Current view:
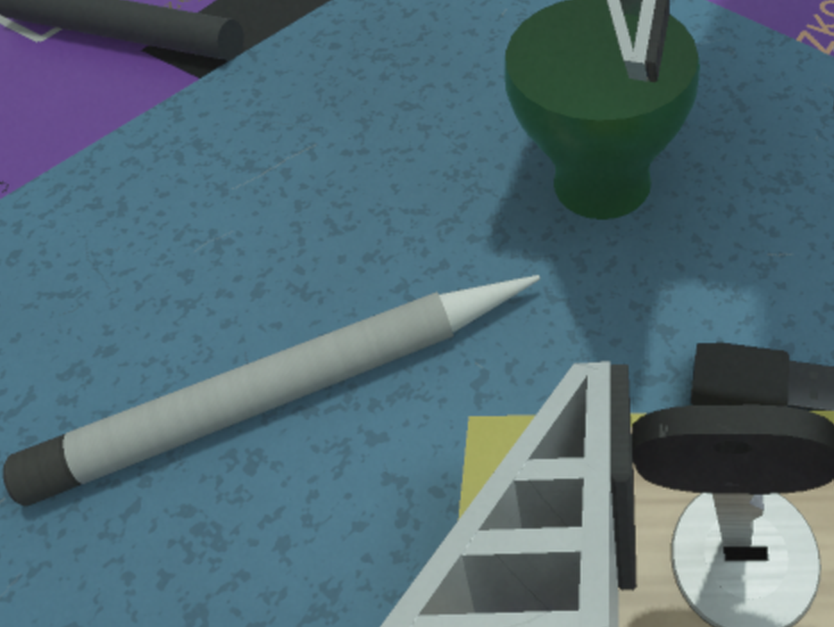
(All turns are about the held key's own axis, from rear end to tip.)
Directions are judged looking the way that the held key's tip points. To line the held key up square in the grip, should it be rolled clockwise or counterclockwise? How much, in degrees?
counterclockwise, 4.4°
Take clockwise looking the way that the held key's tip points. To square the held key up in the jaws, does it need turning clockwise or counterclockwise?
counterclockwise
